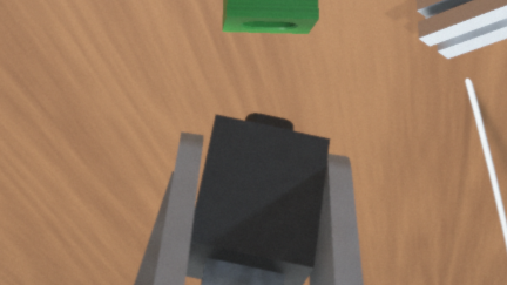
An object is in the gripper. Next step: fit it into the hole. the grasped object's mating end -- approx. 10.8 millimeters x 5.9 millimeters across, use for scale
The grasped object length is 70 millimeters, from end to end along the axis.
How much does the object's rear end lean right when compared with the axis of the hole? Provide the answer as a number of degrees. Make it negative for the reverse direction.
-9
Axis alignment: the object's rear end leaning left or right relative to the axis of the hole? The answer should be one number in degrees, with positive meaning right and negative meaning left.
-9
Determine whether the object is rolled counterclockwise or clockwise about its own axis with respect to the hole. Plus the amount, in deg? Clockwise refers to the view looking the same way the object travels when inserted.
0°
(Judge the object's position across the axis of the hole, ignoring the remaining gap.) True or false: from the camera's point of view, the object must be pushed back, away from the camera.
True
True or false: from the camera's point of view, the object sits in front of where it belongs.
True
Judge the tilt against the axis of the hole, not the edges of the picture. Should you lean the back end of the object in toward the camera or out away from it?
away
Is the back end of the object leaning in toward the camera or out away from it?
toward
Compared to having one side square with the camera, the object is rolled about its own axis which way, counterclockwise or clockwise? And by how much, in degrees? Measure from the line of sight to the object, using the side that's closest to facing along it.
4° clockwise
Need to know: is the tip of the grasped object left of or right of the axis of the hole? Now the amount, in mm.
0 mm
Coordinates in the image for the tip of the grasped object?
(270, 121)
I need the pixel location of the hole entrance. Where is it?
(269, 25)
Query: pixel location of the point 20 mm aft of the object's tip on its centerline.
(254, 210)
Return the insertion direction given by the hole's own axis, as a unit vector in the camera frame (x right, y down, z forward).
[0.01, -0.95, 0.32]
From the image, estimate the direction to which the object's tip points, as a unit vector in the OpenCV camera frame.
[0.17, -0.78, 0.60]
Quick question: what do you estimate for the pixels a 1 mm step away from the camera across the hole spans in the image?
1.0
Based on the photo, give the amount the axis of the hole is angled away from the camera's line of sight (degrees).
77
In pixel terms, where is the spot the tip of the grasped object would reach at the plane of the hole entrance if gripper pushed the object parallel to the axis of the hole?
(270, 23)
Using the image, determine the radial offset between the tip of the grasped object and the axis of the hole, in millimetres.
3
